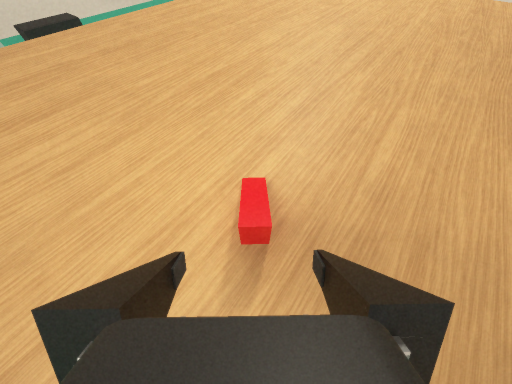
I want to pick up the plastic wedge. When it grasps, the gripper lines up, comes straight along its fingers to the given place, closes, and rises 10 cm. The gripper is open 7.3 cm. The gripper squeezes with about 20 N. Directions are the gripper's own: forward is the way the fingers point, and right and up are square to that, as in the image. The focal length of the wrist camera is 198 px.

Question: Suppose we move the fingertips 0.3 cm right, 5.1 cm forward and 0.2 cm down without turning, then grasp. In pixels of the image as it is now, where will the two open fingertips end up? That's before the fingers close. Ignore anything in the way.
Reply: (210, 225) and (298, 224)

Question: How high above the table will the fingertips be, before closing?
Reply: 3.7 cm

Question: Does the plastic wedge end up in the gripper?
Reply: Yes.

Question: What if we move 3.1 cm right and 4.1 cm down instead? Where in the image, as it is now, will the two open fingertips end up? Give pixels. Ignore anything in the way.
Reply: (241, 316) and (356, 314)

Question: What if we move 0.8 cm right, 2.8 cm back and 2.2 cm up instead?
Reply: (177, 254) and (354, 251)
